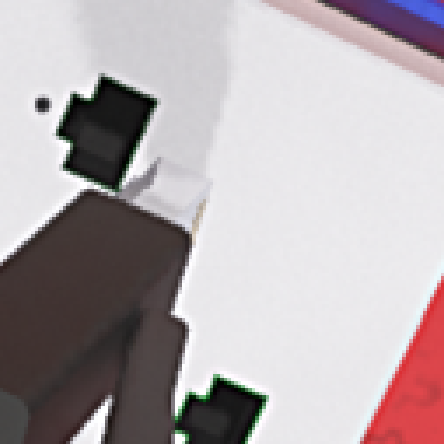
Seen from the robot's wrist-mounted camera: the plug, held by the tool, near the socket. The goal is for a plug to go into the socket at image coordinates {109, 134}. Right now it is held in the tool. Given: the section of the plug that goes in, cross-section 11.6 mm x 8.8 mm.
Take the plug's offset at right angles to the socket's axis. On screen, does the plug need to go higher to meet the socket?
Yes

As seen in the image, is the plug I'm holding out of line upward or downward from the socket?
downward

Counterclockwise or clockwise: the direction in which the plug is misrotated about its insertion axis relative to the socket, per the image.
counterclockwise

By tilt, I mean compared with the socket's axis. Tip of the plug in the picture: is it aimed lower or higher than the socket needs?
higher

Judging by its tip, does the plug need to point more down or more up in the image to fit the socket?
down

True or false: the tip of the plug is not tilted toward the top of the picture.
False

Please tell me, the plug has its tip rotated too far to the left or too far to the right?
Too far to the right.

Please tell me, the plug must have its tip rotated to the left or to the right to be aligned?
To the left.

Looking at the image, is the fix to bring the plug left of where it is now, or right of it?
The fix is to bring it left.

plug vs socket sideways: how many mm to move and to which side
7.9 mm, left
